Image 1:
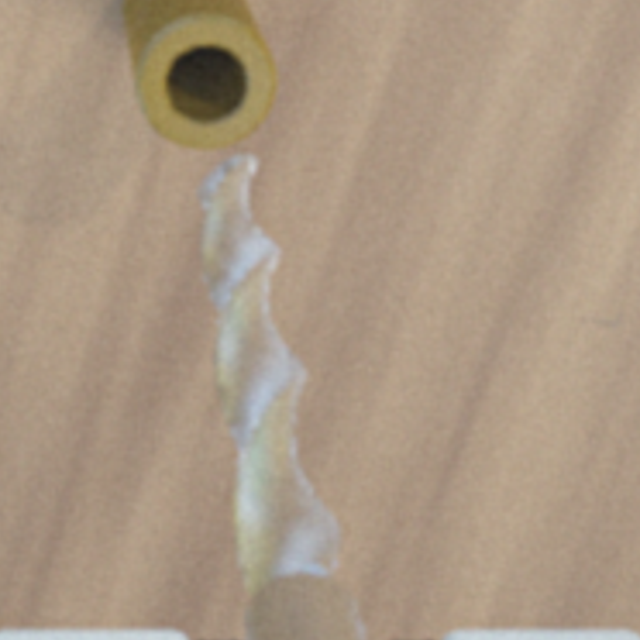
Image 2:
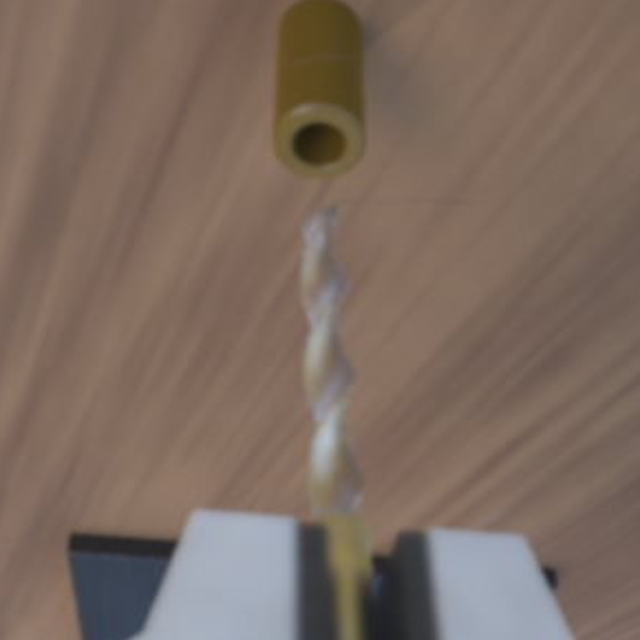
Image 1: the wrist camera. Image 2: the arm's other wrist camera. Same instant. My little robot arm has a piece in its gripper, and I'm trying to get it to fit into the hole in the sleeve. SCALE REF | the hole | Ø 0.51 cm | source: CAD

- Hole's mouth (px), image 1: (206, 84)
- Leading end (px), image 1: (226, 177)
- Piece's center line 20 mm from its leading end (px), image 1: (265, 406)
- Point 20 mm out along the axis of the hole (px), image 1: (248, 222)
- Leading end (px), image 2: (320, 217)
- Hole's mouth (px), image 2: (318, 146)
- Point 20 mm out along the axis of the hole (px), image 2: (317, 310)
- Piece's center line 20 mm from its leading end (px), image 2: (330, 393)
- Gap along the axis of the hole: 10.9 mm
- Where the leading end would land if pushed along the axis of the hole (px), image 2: (321, 132)
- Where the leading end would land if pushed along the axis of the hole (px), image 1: (206, 108)

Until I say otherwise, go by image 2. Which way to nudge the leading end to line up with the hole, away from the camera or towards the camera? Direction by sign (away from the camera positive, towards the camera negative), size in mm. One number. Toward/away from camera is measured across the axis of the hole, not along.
1.5

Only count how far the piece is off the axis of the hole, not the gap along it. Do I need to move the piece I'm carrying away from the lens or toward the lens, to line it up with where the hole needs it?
I need to move it away from the lens.

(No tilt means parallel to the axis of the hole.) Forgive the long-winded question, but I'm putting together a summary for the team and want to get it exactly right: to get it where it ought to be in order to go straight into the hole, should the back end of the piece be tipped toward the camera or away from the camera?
Away
